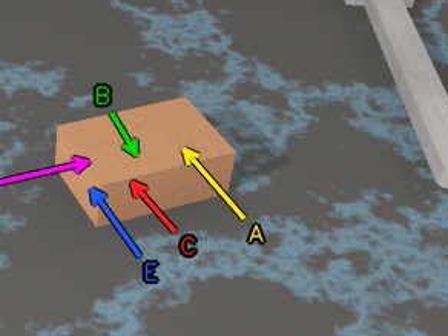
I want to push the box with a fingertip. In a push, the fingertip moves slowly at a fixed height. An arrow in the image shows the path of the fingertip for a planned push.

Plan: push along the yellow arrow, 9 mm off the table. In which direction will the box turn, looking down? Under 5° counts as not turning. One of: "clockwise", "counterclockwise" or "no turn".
counterclockwise
